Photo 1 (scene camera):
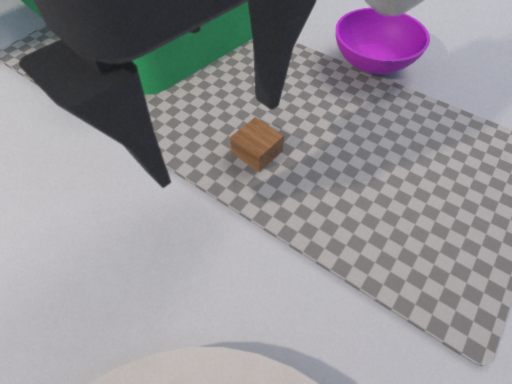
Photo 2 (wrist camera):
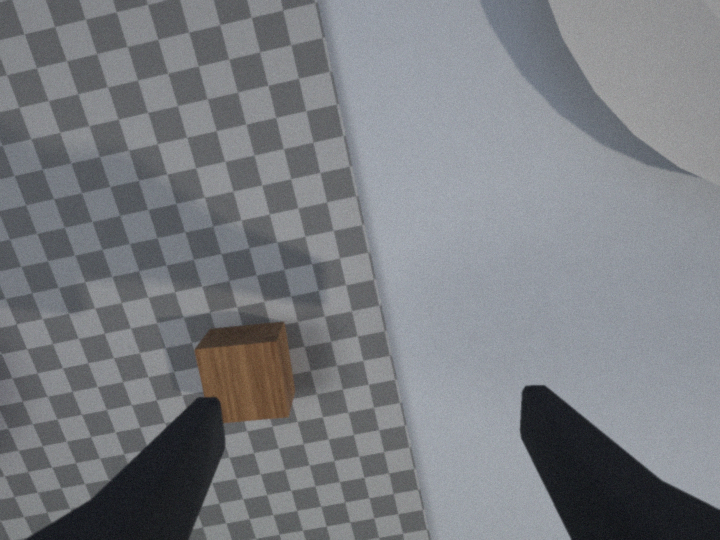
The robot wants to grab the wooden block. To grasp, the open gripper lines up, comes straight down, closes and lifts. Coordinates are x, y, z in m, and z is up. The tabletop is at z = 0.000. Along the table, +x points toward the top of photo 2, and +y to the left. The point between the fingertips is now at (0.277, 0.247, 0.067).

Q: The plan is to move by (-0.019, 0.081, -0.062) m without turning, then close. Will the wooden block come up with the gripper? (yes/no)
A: no

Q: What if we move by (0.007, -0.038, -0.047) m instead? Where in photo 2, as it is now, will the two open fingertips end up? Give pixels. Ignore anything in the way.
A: (355, 334) and (584, 325)

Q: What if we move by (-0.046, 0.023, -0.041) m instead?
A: (202, 466) and (419, 458)

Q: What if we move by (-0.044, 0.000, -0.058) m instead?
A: (267, 434) and (468, 427)

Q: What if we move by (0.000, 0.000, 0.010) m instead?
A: (212, 443) and (532, 432)

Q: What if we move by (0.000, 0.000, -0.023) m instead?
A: (242, 381) and (498, 372)

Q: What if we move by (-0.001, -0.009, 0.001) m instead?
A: (253, 425) and (552, 414)

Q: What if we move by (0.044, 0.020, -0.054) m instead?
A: (197, 232) and (429, 223)
